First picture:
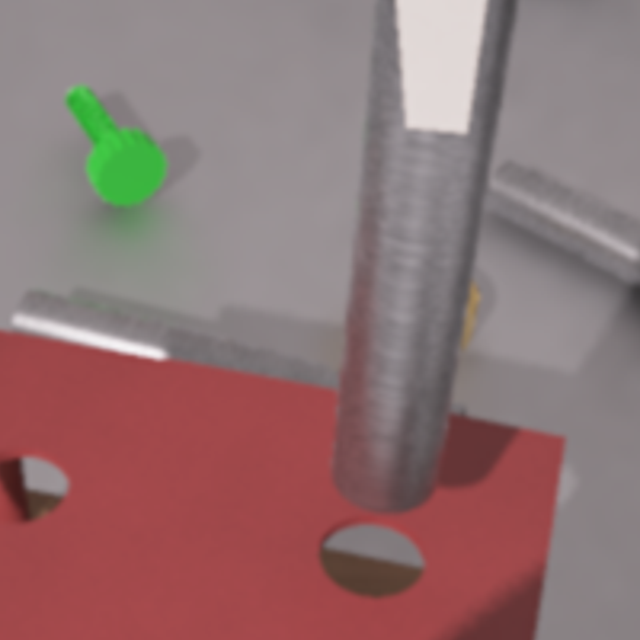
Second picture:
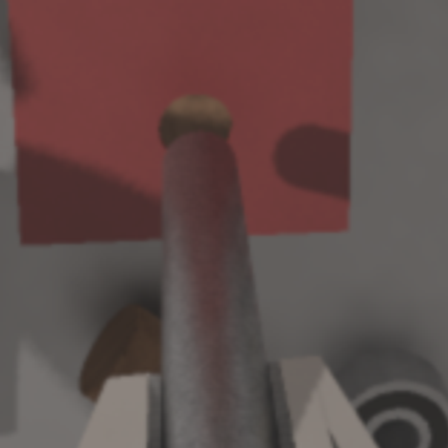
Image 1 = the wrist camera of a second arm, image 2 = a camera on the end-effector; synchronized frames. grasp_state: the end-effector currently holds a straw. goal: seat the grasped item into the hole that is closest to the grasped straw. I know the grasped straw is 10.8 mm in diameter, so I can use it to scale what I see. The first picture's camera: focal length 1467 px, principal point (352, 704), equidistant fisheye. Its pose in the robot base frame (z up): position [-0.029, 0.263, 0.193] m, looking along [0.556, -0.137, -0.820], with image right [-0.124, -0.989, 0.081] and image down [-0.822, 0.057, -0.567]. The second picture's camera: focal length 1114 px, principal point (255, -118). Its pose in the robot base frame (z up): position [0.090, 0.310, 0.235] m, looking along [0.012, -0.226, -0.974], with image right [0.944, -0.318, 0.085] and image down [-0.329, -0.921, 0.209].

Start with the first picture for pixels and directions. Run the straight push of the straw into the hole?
Yes. It's lined up and straight, so push it straight in.
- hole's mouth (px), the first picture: (372, 555)
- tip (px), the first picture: (384, 474)
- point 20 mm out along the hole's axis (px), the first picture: (391, 422)
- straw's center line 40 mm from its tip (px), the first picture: (428, 142)
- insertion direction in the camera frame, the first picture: [-0.08, 0.57, 0.82]
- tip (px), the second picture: (199, 166)
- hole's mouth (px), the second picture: (195, 128)
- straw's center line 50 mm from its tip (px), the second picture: (216, 391)
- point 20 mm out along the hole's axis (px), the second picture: (200, 190)
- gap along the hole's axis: 13 mm
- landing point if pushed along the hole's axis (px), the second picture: (196, 129)
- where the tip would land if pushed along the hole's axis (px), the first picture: (373, 554)
